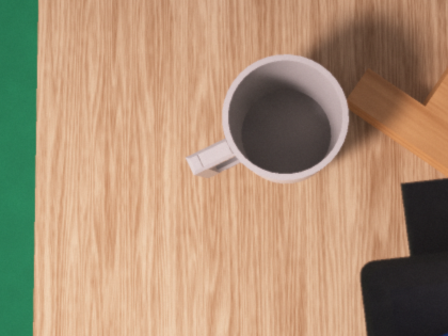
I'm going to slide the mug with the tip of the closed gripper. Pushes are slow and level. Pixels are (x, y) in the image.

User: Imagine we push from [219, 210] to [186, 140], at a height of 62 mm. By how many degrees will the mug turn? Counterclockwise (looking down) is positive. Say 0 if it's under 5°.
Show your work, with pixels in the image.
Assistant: In the image, it goes mostly up.
The center of mass is at [277, 132]. Projected to the push's height, it's at [276, 128].
The push's line passes left of the center of mass.
Pushing up, left of the center of mass, turns it clockwise.
Answer: -29
